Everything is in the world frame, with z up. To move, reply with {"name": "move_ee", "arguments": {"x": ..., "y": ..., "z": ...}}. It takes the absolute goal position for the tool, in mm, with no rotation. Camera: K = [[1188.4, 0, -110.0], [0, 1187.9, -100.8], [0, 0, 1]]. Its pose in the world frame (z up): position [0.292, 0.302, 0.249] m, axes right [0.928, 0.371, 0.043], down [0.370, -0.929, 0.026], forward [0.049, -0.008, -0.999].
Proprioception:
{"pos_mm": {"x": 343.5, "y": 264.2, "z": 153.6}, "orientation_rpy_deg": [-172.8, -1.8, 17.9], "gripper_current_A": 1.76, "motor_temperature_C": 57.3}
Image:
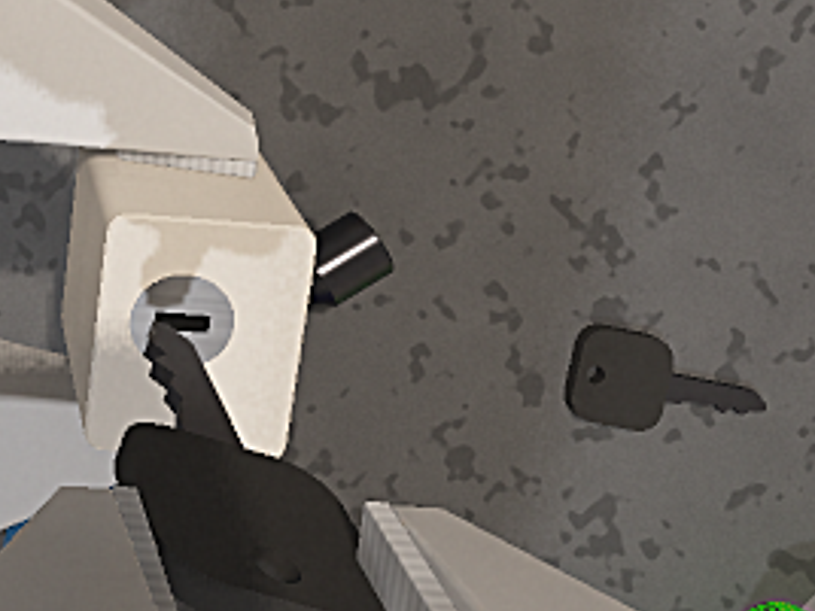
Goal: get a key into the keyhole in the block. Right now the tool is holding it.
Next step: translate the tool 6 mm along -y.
{"name": "move_ee", "arguments": {"x": 343.5, "y": 258.2, "z": 153.6}}

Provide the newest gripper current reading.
1.76 A
